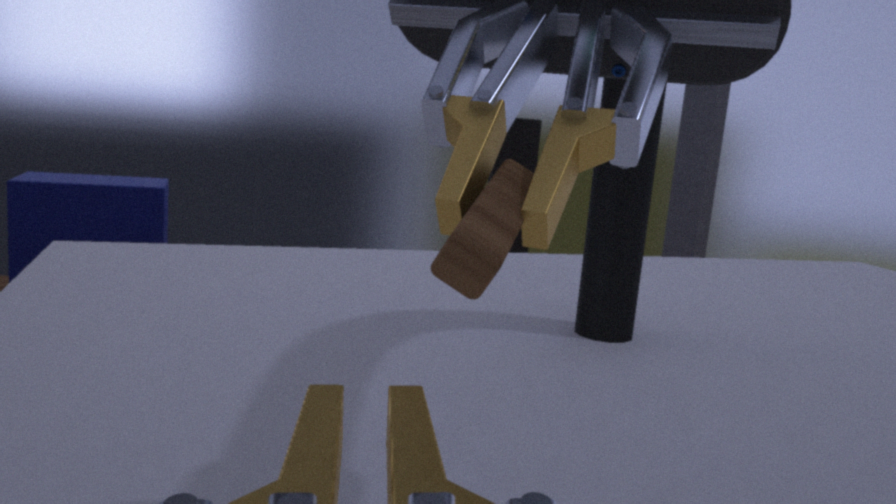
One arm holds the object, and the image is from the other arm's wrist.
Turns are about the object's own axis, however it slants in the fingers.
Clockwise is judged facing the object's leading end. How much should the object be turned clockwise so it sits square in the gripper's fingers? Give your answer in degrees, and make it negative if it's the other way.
-29
